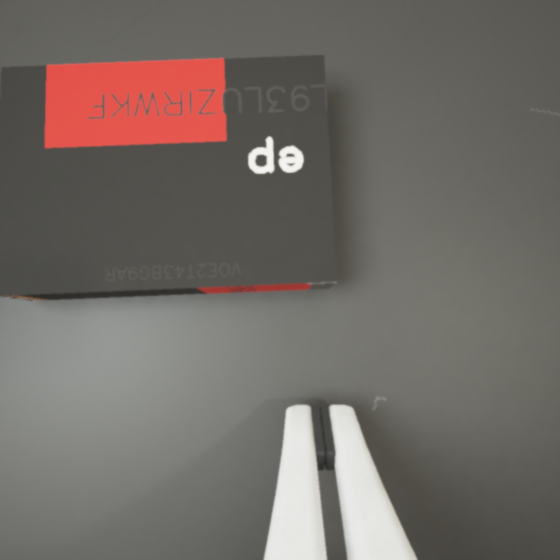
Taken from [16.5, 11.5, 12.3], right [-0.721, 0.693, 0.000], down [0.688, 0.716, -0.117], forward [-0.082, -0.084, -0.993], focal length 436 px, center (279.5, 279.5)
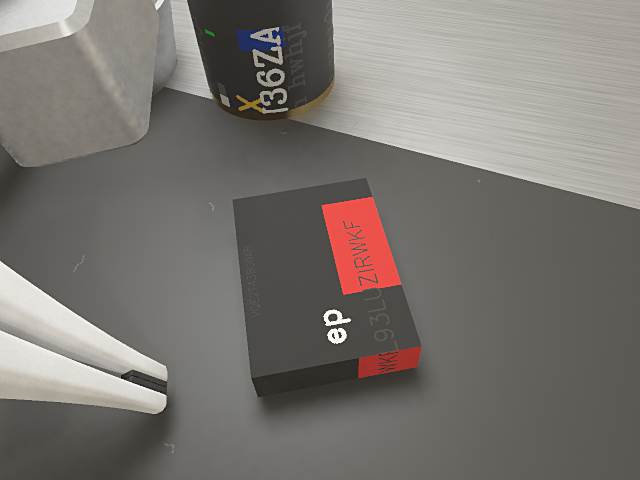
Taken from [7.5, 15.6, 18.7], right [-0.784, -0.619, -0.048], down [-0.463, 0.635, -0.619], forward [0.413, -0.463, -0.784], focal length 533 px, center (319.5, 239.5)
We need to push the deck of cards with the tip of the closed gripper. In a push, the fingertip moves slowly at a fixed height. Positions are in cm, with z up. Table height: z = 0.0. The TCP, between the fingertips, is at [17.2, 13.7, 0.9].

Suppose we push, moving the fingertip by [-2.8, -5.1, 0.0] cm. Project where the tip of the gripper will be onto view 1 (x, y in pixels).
[261, 195]

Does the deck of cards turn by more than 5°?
Yes.
